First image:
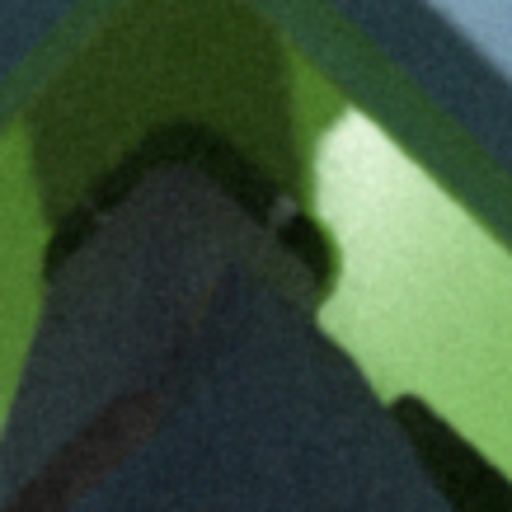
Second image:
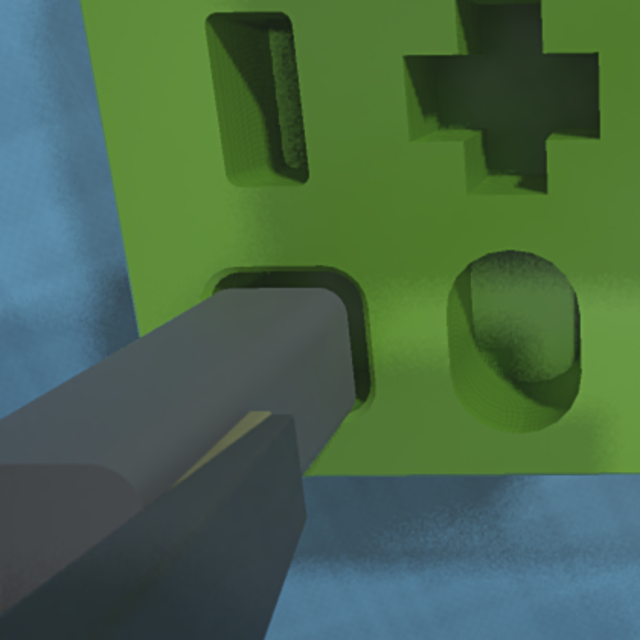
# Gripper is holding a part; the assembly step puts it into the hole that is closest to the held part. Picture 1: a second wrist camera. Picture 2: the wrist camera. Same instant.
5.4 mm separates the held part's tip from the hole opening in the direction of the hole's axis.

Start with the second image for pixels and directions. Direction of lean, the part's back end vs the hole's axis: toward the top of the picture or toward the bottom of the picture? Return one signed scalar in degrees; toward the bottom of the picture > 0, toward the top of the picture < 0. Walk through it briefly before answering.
Tip at (282, 355)
50 mm back along its center line: (67, 546)
If it were straight, that would be at (66, 547)
The difference has a component of 1.2 px toward the top of the picture
At about 10.88 px/mm, that's 1.2 / 10.88 = 0.1 mm
Its back end leans asin(0.1 / 50) = 0° that way
=> 0

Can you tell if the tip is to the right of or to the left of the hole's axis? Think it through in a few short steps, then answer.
Tip at (282, 355), hole at (289, 347)
Gap along the axis ≈ 5.4 mm
Pushed straight in, it lands at (295, 343)
Its miss has a component of 6.7 px right
Scale that way ≈ 7.01 px/mm
Offset = 6.7 / 7.01 = 1.0 mm
=> right

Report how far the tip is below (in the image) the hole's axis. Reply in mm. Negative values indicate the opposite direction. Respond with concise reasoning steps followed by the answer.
Tip at (282, 355), hole at (289, 347)
Gap along the axis ≈ 5.4 mm
Pushed straight in, it lands at (295, 343)
Its miss has a component of 3.6 px toward the top of the picture
Scale that way ≈ 6.74 px/mm
Offset = 3.6 / 6.74 = 0.5 mm
=> -0.5

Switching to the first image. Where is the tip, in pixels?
(181, 295)

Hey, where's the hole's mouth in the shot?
(186, 265)

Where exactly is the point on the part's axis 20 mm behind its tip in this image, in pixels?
(172, 375)

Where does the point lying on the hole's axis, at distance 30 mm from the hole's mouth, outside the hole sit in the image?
(174, 382)

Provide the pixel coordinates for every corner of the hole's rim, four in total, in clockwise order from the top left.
(181, 101), (354, 261), (192, 423), (17, 270)

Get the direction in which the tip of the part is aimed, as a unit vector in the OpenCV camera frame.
[-0.04, -0.27, 0.96]

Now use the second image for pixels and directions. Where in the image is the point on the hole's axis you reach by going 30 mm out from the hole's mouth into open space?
(194, 431)

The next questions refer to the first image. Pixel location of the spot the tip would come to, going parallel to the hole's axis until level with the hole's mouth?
(183, 277)

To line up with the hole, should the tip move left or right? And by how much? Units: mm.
right, 0.2 mm
